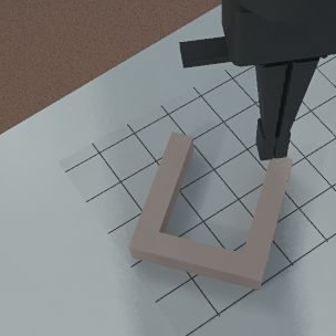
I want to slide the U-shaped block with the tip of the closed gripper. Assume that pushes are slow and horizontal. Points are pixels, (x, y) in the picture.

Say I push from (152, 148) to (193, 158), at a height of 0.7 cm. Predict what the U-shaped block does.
It slides, and turns clockwise by about 15° (seen from above).
